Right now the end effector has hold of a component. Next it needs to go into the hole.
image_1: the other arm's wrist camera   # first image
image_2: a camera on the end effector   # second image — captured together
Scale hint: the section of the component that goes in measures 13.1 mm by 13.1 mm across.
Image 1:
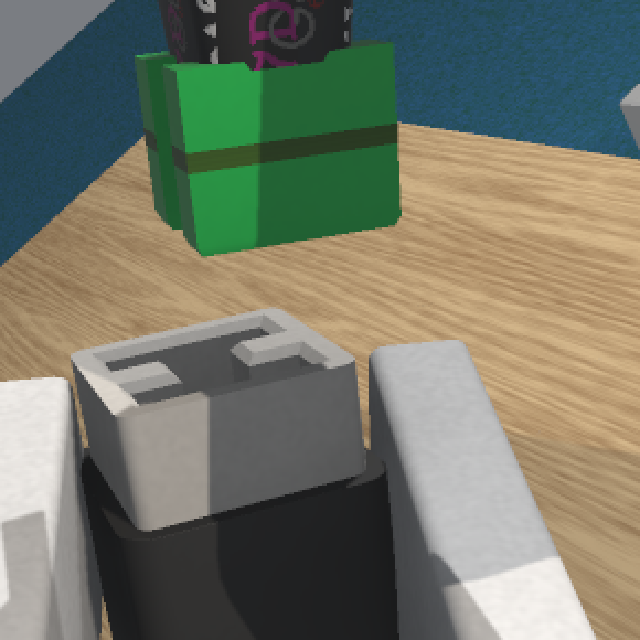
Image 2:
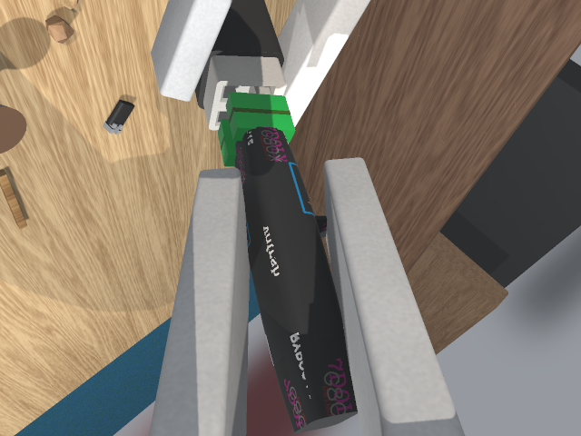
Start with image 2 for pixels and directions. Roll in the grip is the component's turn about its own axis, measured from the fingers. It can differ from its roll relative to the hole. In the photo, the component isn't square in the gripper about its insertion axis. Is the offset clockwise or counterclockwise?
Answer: Clockwise
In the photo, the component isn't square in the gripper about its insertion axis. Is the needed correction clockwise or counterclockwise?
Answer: Counterclockwise
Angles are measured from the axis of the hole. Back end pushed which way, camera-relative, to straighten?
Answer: Away from the camera.
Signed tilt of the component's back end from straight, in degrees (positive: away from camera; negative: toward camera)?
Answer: -2°
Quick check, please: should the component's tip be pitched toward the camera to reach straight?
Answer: Yes
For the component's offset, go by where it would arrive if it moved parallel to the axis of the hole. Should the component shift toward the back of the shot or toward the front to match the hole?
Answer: Toward the back
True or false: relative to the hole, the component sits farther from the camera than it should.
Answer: False
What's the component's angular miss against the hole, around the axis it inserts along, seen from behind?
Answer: 3 degrees clockwise
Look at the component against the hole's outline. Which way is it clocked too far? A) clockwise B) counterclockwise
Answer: A
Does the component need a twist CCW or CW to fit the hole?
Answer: It needs a 3° twist CCW.
